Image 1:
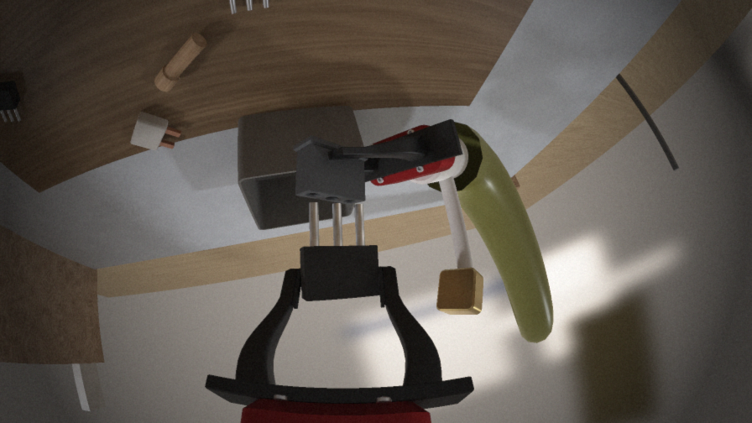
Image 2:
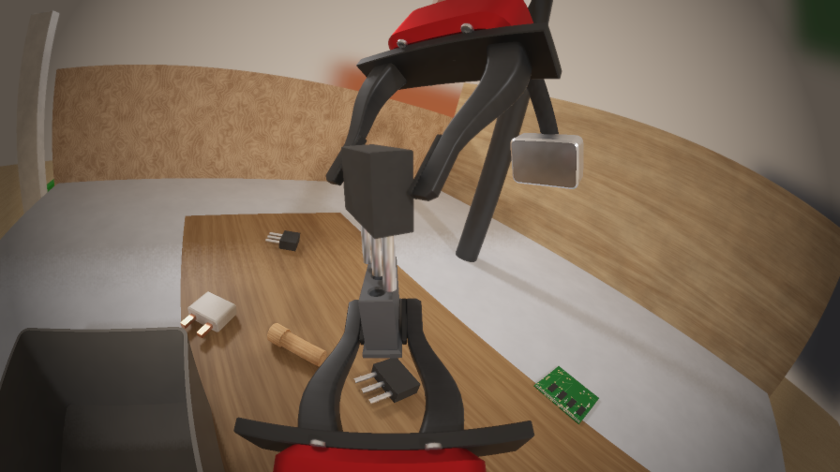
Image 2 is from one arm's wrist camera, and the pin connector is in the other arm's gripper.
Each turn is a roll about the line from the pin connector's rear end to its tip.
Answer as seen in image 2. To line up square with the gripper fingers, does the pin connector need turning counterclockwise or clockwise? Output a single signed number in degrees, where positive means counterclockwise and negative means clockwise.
22
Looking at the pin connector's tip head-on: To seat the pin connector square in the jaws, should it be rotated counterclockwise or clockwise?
Clockwise
